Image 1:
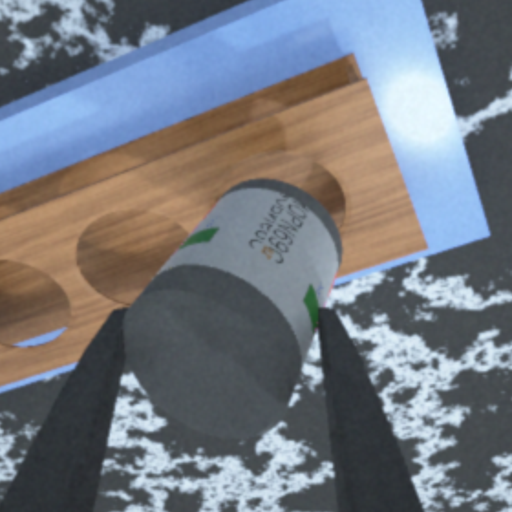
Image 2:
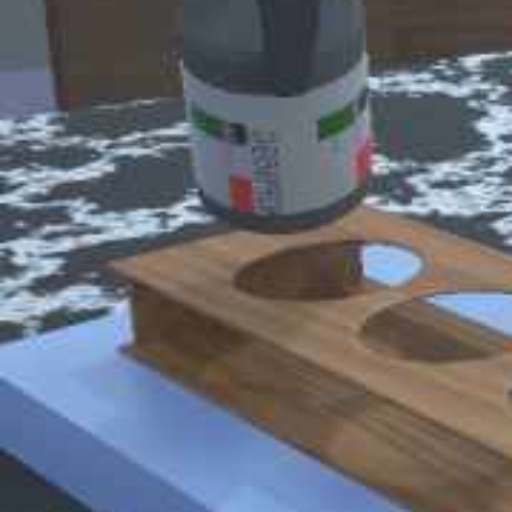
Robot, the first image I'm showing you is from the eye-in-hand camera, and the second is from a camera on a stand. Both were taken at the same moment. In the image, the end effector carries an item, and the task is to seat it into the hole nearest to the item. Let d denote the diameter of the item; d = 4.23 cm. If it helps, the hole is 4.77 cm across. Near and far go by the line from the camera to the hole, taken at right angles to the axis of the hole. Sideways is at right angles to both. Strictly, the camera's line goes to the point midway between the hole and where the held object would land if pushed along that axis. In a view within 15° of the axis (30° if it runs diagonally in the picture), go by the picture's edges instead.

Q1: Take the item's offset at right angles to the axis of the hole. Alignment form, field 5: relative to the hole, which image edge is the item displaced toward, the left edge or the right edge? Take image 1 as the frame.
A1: Left edge
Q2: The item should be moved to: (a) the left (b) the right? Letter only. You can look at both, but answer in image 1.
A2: b
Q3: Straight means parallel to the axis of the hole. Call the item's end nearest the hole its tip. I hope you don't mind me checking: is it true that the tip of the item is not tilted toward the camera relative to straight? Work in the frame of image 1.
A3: Yes
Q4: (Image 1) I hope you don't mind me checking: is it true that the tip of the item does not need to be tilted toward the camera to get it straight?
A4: No
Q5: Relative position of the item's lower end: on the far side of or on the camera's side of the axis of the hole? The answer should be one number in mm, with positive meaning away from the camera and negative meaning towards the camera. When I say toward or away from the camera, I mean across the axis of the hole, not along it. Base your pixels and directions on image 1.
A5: -9.0
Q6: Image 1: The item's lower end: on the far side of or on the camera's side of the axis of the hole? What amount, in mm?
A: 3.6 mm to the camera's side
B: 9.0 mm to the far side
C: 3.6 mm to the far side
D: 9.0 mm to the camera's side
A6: D
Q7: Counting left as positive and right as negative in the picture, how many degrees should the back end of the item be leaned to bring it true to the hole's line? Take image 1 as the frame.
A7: -21°
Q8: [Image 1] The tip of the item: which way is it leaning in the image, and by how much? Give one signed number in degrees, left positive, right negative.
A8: -21°
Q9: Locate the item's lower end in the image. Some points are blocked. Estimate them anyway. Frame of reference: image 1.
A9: (277, 235)
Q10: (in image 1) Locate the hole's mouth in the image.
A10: (280, 212)
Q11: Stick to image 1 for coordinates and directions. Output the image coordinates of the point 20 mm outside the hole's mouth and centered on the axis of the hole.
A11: (282, 249)
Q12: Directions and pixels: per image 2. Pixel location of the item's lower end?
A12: (286, 187)
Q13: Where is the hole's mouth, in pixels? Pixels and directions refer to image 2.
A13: (328, 266)
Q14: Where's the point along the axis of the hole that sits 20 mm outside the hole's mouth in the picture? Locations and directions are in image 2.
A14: (322, 194)
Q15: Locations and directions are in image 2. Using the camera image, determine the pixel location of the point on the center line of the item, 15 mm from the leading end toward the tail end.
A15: (282, 140)
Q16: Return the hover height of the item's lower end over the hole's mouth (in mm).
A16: 23.8
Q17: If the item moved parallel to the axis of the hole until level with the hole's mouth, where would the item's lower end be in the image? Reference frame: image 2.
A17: (293, 274)
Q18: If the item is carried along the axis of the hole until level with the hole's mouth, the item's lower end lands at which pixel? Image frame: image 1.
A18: (274, 191)
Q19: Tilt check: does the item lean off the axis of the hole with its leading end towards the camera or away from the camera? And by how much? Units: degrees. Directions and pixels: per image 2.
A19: 22° away
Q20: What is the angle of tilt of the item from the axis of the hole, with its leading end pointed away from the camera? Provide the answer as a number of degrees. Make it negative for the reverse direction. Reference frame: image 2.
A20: 22
